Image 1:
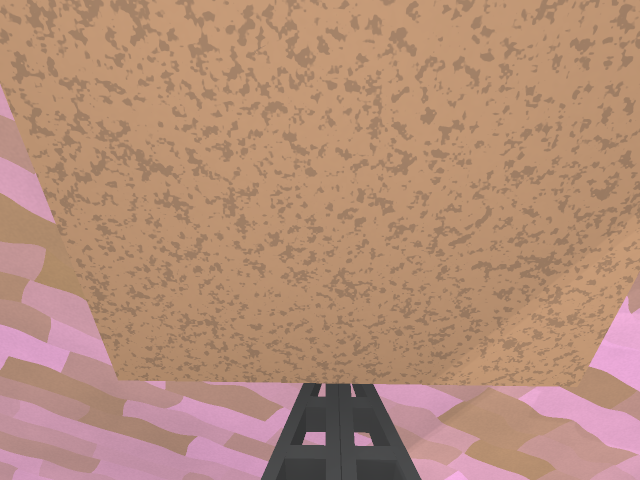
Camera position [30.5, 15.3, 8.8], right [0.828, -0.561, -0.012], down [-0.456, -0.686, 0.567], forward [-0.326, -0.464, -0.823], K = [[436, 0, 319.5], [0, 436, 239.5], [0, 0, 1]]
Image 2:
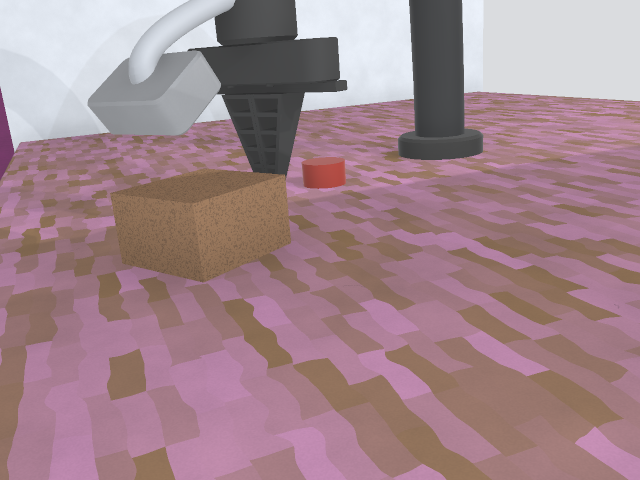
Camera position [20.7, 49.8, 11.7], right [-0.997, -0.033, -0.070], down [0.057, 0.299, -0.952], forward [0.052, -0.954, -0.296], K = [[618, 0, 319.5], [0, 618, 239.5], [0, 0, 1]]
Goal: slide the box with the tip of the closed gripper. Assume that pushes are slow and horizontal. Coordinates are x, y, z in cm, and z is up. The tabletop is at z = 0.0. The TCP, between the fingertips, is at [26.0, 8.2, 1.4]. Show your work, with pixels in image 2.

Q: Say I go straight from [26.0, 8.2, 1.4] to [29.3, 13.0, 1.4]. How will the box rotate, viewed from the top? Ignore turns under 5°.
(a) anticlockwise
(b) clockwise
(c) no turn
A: Center of mass: [204, 219]
Path: [273, 206] to [213, 229]
The line of the push goes through the center of mass.
That leaves almost no lever to turn it.
Answer: c
